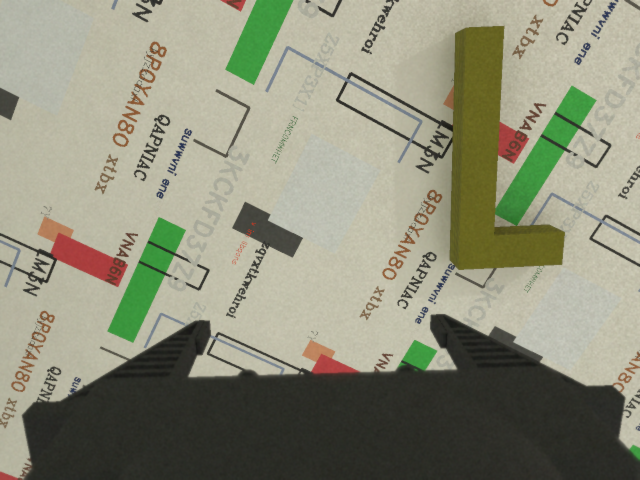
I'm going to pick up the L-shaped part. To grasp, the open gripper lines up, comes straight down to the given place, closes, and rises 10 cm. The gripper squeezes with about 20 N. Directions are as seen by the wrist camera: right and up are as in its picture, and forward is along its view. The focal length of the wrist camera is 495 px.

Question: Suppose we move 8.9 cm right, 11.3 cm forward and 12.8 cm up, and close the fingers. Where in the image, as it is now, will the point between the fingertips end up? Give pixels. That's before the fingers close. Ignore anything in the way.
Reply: (479, 61)

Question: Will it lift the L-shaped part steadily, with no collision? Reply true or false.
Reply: true

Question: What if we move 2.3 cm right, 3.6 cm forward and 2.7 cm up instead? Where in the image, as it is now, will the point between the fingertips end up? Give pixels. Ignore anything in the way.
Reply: (377, 243)

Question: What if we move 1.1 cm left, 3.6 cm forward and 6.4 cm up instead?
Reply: (293, 152)

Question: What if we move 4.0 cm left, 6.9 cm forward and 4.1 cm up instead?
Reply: (236, 212)

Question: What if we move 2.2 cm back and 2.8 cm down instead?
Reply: (321, 434)
